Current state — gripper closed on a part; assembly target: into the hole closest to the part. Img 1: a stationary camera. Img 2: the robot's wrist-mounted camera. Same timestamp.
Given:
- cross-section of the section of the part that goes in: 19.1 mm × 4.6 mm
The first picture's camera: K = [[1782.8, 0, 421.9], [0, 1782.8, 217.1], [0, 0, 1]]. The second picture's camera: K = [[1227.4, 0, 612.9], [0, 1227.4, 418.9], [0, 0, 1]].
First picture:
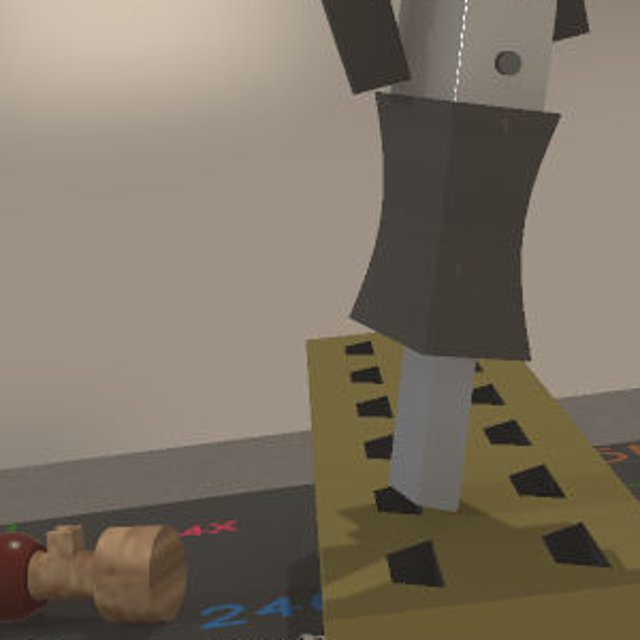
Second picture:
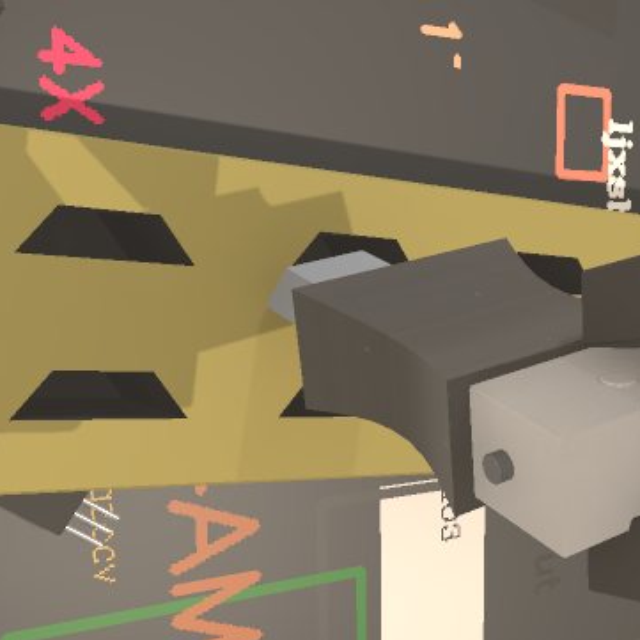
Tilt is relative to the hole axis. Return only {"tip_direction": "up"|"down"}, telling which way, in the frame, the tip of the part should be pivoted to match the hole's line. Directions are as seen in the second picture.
{"tip_direction": "down"}
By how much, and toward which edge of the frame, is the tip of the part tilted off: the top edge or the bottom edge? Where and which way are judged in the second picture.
12° toward the top edge
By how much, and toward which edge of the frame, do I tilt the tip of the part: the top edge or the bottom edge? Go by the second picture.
12° toward the bottom edge
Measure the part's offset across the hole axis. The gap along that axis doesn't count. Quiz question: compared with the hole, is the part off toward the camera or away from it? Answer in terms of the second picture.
Toward it
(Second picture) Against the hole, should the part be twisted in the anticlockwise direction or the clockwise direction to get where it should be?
clockwise
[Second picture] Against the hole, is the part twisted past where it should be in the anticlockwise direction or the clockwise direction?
anticlockwise
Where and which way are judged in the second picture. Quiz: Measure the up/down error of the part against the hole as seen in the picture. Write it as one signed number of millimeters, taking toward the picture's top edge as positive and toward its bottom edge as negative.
-3 mm
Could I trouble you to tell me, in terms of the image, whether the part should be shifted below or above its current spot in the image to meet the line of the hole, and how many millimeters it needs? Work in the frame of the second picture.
Above, 3 mm
